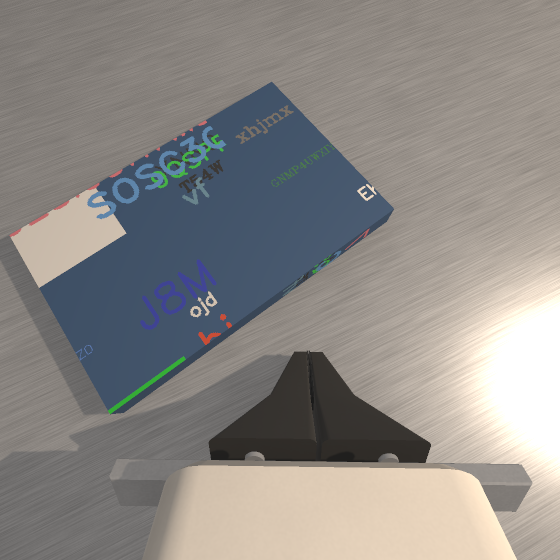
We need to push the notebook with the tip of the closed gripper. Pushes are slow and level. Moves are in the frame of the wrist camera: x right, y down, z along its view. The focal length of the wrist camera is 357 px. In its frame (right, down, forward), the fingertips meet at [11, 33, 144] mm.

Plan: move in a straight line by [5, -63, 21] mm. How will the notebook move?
It slides, and turns counterclockwise by about 20° (seen from above).
